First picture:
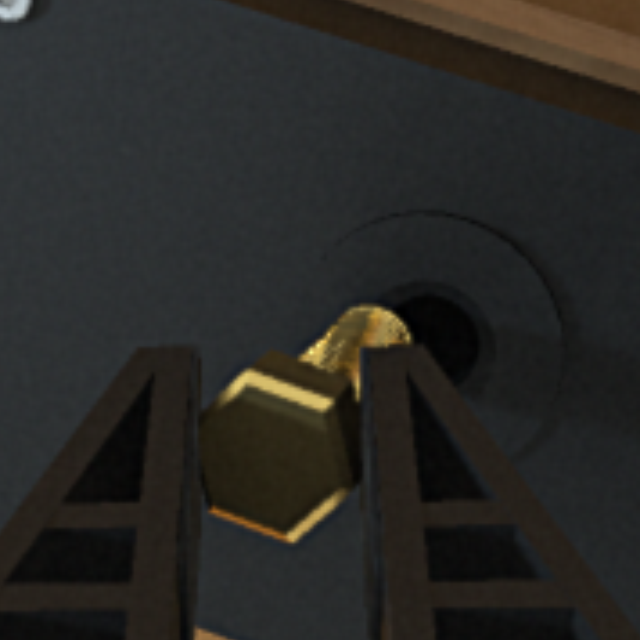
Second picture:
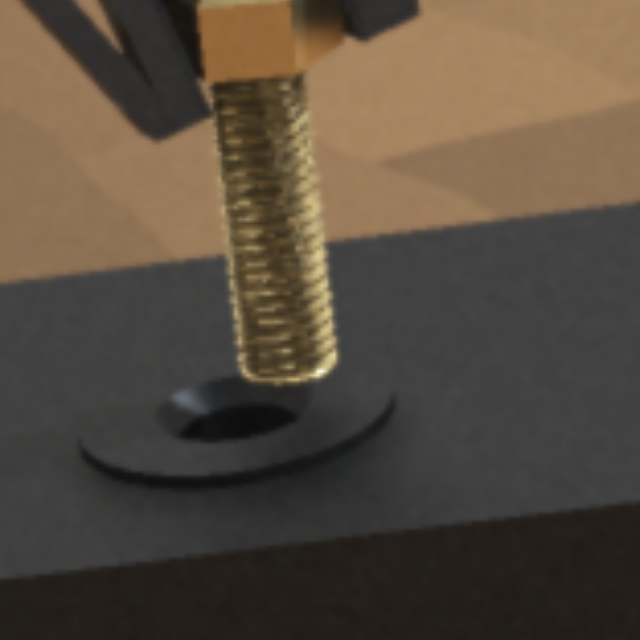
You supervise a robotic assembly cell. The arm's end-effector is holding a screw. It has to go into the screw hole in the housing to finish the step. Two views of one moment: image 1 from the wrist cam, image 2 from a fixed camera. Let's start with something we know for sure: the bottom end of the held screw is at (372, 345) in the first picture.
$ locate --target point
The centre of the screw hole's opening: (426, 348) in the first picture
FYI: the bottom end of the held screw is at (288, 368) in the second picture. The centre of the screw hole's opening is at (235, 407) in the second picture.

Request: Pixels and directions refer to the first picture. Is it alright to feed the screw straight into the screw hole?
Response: Not yet. Tilt the screw's tail end 3° to the right, pivoting on its leading end. Move the screw 5 mm to the right and 1 mm toward the bottom of the picture. Then slide it straight in.
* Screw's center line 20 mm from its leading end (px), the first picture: (315, 407)
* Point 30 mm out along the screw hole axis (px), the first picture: (362, 447)
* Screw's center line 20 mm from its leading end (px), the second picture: (263, 136)
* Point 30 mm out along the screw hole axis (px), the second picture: (179, 62)
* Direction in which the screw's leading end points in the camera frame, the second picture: [0.12, 0.91, 0.41]
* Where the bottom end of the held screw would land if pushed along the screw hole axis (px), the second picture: (293, 397)
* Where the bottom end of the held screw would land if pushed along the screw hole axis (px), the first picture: (377, 338)
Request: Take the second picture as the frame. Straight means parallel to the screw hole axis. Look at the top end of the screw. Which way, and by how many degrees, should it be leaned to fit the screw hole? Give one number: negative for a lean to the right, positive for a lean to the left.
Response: +2°
